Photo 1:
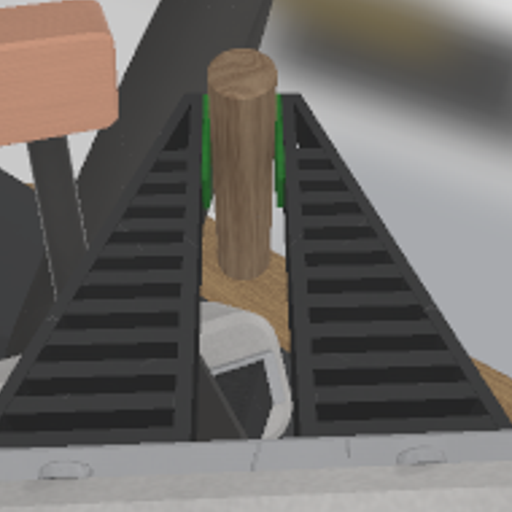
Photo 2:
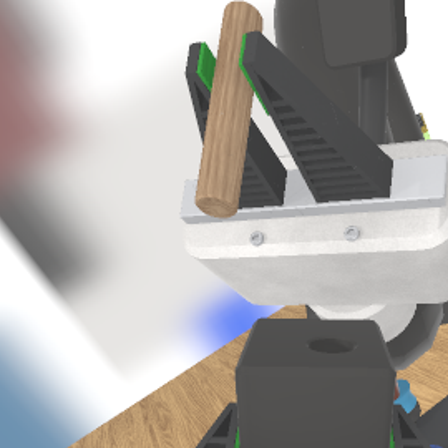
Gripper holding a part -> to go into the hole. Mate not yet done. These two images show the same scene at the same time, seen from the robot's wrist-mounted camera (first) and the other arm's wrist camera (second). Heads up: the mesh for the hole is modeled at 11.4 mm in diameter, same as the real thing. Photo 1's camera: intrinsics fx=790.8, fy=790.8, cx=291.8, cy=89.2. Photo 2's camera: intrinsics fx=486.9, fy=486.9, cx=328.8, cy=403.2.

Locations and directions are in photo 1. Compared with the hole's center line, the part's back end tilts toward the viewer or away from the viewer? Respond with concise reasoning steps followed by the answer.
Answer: If it were straight, the part would be seen about 65° from end-on
It's seen about 30° from end-on
Its back end leans 65 - 30 = 35° toward the viewer, so its tip points away from the viewer
=> Toward
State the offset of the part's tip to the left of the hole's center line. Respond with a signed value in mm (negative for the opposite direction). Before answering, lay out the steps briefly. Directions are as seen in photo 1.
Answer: Tip at (244, 258), hole at (112, 412)
Gap along the axis ≈ 28.9 mm
Pushed straight in, it lands at (261, 395)
Its miss has a component of 150.6 px to the right
Scale that way ≈ 5.29 px/mm
Offset = 150.6 / 5.29 = 28.5 mm
=> -28.5
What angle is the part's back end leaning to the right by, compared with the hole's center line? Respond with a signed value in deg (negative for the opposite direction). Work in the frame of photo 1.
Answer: 0
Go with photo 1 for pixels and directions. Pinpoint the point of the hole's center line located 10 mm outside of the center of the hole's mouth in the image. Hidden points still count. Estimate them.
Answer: (104, 366)
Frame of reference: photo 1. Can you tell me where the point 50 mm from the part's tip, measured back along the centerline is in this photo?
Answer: (242, 71)
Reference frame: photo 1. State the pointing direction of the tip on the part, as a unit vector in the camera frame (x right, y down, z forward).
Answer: [-0.04, 0.67, 0.74]
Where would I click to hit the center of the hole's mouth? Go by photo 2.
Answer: (331, 344)
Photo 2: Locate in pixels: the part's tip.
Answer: (215, 208)
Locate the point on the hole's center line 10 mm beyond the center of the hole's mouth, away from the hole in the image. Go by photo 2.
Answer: (332, 302)
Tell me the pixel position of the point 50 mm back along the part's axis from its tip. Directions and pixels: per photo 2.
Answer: (243, 18)
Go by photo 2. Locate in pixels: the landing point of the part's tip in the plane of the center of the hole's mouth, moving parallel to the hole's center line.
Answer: (224, 329)
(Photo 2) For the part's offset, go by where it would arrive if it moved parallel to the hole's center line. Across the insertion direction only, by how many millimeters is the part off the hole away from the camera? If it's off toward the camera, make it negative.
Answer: +12.4 mm
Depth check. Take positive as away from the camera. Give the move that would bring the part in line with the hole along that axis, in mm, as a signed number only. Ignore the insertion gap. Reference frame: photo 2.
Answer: -12.4
